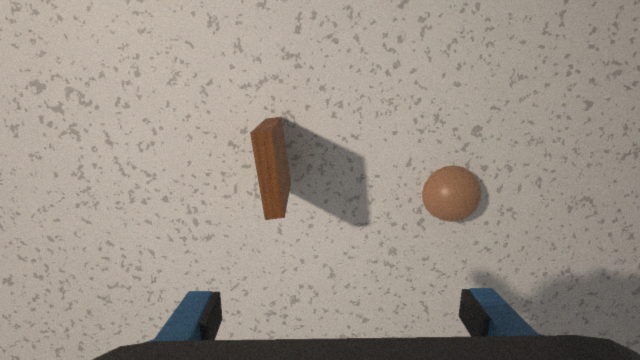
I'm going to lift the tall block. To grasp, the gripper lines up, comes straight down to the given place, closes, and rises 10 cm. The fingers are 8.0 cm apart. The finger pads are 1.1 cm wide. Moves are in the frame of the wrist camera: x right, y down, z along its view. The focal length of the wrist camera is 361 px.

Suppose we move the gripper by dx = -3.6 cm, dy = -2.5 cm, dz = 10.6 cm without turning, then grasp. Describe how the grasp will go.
The fingers miss it, and close on air.
